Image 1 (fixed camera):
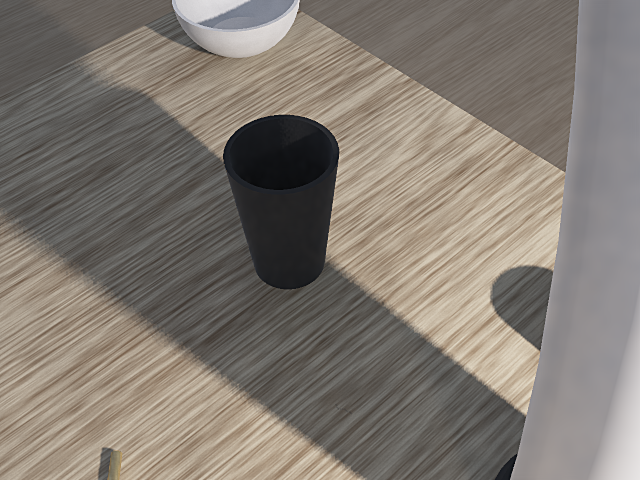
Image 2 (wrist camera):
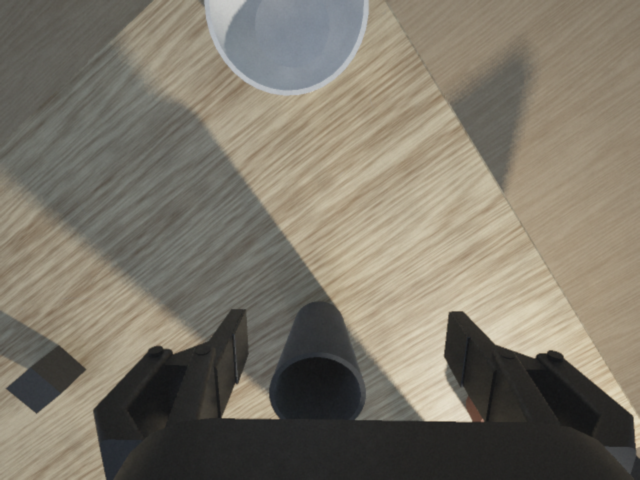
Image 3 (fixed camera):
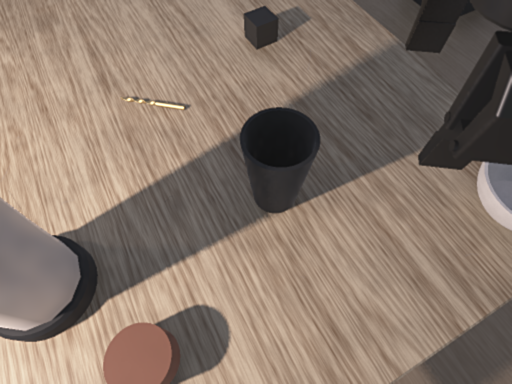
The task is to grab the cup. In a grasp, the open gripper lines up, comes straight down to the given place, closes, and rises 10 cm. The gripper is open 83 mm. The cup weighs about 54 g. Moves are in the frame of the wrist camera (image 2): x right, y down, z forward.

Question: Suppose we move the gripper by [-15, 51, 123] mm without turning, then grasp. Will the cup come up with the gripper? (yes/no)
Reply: yes

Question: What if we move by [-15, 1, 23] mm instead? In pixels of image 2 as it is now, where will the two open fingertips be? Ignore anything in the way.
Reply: [226, 322] and [397, 324]

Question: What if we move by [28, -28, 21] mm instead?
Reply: [314, 262] and [488, 264]

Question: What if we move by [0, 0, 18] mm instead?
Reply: [255, 322] and [432, 324]

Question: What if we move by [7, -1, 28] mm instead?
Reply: [272, 315] and [439, 317]
